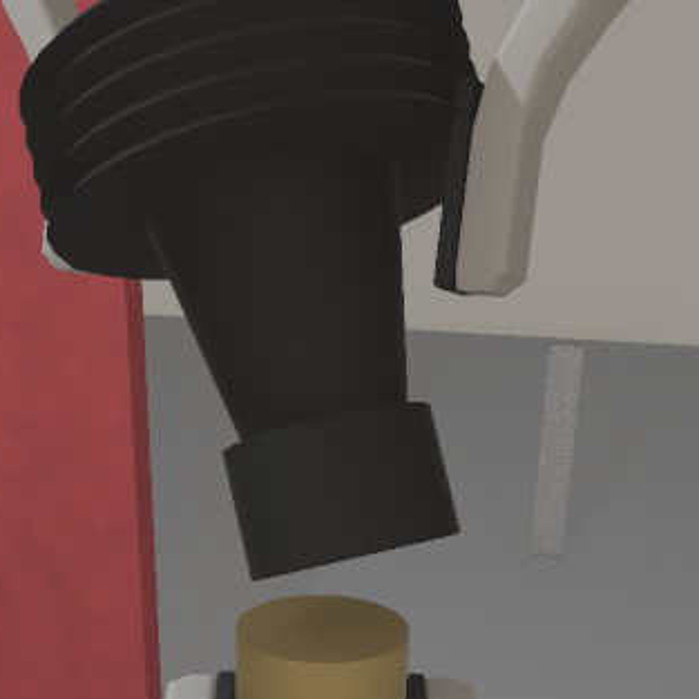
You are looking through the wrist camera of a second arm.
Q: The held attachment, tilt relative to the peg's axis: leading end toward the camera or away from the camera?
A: toward

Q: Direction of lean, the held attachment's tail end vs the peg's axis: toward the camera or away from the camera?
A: away

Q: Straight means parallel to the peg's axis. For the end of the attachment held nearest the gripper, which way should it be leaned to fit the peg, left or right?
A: right

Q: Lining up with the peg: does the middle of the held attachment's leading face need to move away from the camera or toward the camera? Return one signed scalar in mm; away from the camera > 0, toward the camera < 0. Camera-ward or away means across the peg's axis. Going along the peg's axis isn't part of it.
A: 0.0

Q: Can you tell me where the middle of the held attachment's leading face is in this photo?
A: x=356, y=557

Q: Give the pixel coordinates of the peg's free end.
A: x=322, y=626

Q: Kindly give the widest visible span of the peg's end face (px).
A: 173 px

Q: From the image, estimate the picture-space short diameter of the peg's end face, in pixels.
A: 68 px

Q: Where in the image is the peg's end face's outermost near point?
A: x=320, y=663

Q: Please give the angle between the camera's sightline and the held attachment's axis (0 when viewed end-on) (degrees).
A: 90 degrees

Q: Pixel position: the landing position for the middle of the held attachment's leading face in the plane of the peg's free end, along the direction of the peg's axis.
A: x=354, y=627

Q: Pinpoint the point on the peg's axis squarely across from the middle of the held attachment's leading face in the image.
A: x=324, y=556
